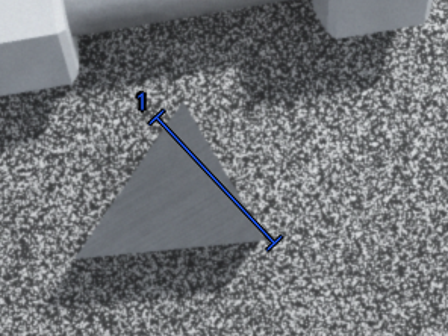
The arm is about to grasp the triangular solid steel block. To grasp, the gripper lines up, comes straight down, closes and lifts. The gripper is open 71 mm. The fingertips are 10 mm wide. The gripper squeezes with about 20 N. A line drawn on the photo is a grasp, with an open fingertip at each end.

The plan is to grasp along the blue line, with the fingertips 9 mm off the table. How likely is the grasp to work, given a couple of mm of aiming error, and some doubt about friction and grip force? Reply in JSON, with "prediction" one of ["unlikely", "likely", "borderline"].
{"prediction": "likely"}
